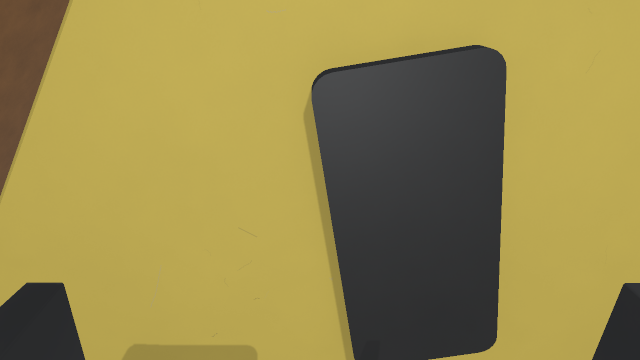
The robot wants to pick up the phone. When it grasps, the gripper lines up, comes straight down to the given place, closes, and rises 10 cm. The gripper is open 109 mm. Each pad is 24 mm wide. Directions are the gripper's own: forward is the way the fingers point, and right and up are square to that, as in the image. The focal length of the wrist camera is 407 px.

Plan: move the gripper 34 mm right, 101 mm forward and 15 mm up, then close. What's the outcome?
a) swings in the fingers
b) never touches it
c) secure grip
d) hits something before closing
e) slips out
c
